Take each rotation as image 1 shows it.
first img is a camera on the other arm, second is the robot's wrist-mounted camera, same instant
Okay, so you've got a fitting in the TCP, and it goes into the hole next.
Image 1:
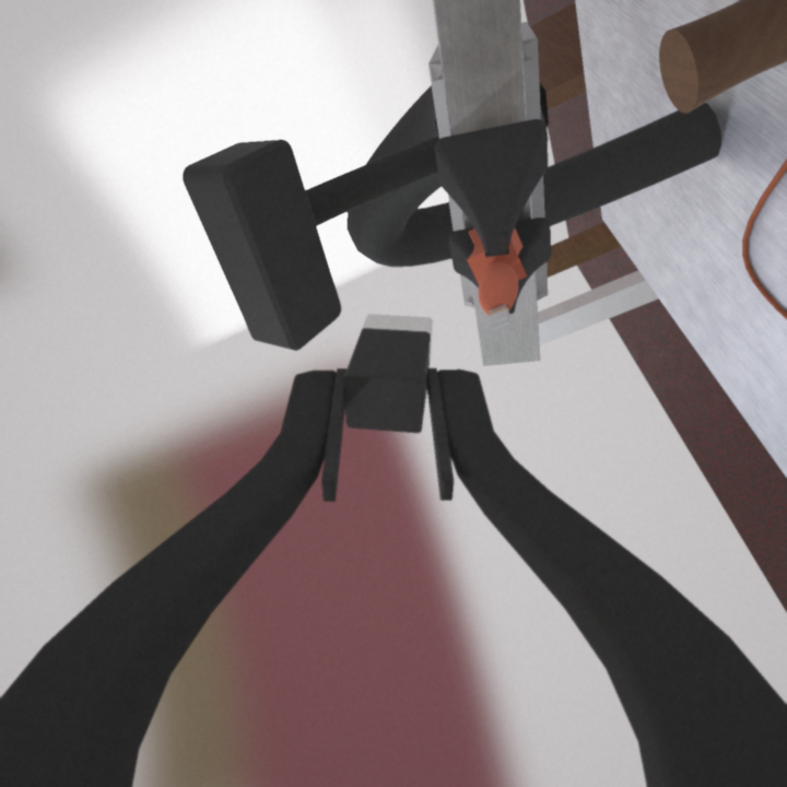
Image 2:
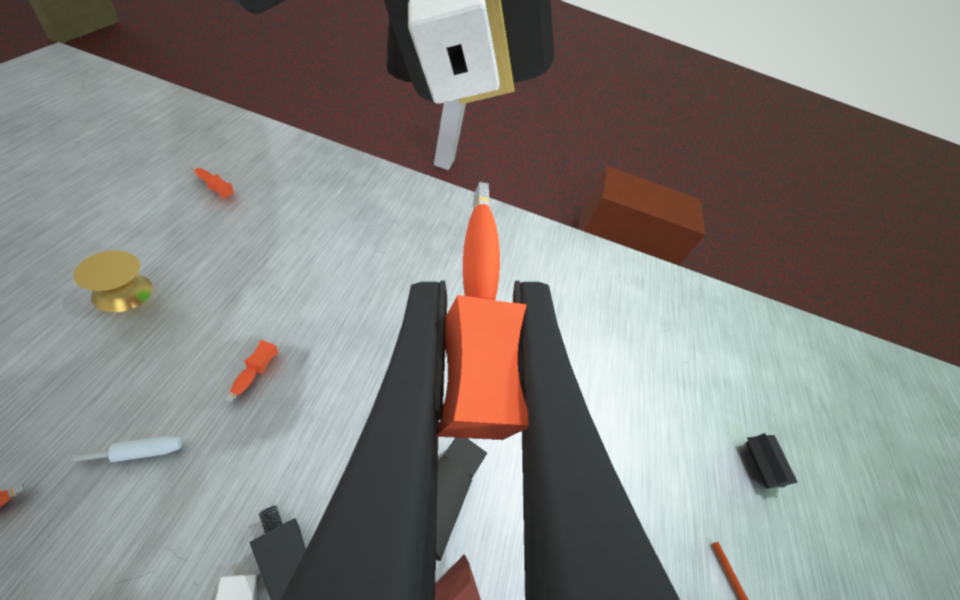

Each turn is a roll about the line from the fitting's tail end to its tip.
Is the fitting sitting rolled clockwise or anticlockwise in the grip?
anticlockwise
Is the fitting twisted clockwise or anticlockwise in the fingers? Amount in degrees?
anticlockwise, 17 degrees
